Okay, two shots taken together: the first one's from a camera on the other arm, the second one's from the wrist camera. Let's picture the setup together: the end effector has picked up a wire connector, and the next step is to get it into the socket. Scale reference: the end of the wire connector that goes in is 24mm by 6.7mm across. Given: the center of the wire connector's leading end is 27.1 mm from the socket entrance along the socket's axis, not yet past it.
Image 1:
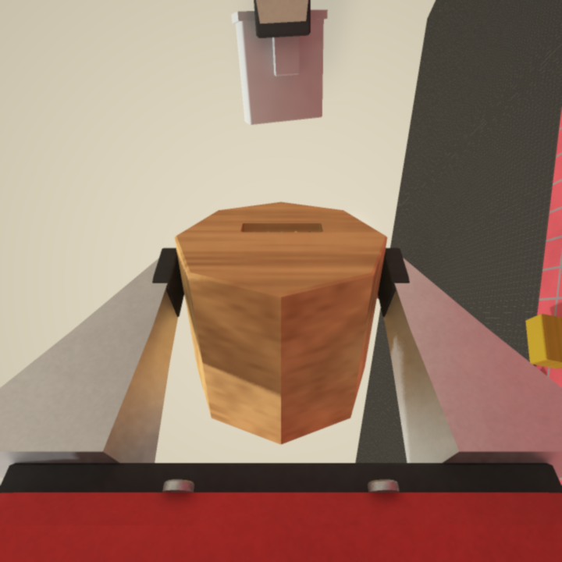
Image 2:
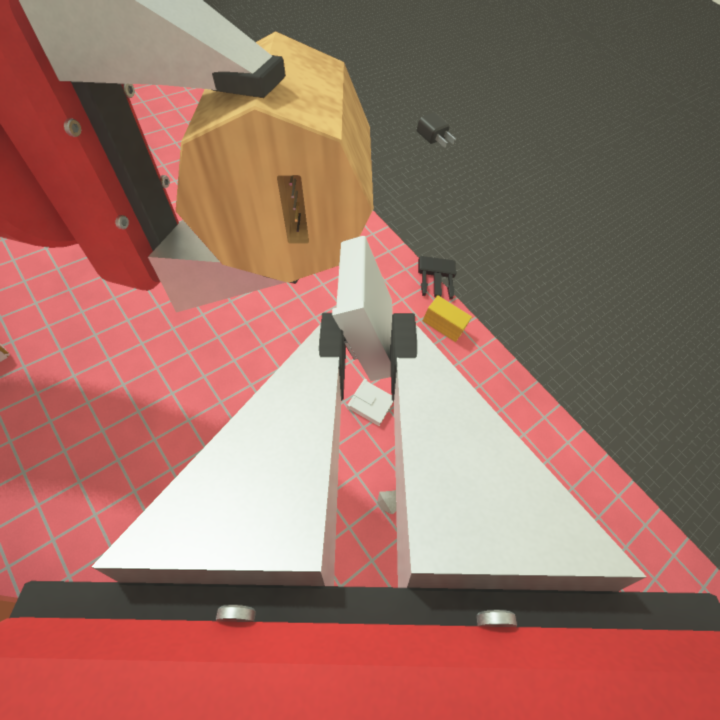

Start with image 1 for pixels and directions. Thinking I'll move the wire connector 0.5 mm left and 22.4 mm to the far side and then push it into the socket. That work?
Not yet. That move goes the wrong way. Swing the wire connector's back end 3° right, pivoting on its leading end. Turn it 20° clockwise, as seen from its back end. Shift the wire connector 0.5 mm left and 22.4 mm to the near side. Then guide it straight in.
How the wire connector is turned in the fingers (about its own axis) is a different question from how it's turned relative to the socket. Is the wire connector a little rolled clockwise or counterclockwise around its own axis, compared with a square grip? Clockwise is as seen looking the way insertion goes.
counterclockwise
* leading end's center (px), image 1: [283, 119]
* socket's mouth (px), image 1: [281, 227]
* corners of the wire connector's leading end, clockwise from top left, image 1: [244, 122], [314, 115], [323, 117], [250, 125]
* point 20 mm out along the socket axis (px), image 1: [282, 158]
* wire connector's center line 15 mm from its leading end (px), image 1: [281, 64]
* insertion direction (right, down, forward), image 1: [0.00, 0.85, 0.52]
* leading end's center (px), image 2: [368, 273]
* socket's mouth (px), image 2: [294, 211]
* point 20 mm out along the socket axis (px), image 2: [288, 254]
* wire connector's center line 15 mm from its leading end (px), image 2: [367, 311]
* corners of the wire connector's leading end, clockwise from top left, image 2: [340, 241], [364, 234], [392, 300], [370, 305]
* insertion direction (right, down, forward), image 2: [-0.01, -0.80, 0.59]
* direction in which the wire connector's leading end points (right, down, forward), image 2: [0.02, -0.78, 0.63]
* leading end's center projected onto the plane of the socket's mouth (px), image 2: [366, 212]
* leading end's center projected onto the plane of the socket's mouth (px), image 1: [283, 203]
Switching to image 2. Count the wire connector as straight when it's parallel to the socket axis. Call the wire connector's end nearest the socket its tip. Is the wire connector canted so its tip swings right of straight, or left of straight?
Right
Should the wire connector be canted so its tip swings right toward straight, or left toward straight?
Left
